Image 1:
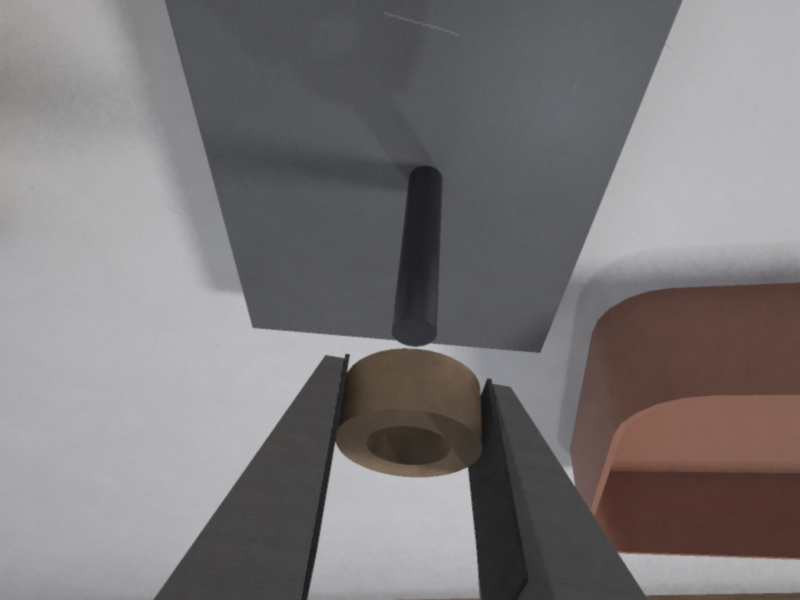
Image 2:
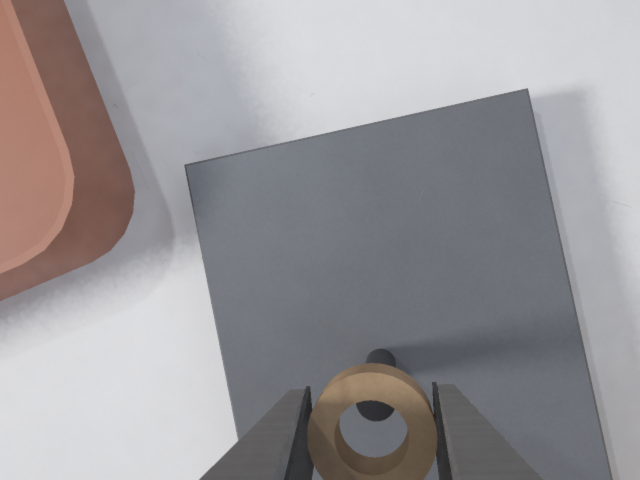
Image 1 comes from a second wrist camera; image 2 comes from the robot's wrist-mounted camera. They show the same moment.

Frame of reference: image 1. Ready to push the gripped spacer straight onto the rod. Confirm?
Yes. It's lined up and straight, so push it straight on.
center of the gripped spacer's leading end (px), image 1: (412, 387)
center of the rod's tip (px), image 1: (414, 333)
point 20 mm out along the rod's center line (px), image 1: (407, 422)
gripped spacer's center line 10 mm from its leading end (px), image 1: (408, 438)
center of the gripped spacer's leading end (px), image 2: (373, 422)
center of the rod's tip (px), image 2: (375, 401)
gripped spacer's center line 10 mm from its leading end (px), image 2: (371, 435)
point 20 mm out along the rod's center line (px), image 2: (373, 423)
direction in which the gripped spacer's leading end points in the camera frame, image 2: [0.11, 0.02, 0.99]
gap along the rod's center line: 1.4 cm
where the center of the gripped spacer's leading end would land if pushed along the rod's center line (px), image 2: (375, 407)
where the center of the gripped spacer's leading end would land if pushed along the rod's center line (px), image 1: (416, 328)
